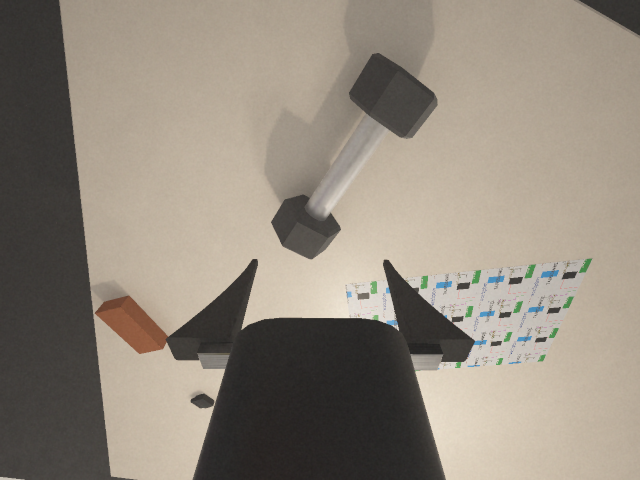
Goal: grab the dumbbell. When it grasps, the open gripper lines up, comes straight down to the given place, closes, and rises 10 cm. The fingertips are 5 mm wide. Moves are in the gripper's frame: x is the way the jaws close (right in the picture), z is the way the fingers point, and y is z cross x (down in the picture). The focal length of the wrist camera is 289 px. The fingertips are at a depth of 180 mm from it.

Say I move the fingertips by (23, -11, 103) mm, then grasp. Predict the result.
It slips out of the fingers as they lift.
